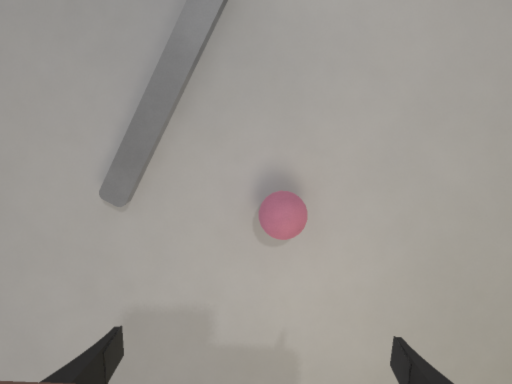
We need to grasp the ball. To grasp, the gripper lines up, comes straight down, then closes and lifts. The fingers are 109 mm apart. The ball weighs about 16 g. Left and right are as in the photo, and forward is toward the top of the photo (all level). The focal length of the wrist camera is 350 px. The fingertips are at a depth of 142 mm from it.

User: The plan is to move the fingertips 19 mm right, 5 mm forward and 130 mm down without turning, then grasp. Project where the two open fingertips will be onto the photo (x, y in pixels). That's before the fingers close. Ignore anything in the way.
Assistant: [213, 225] and [355, 230]

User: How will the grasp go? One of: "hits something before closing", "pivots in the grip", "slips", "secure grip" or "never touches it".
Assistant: secure grip

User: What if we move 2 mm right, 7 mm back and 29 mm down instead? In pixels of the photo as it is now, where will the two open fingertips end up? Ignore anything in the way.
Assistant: [151, 315] and [373, 323]

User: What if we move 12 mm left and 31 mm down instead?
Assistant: [123, 299] and [343, 307]
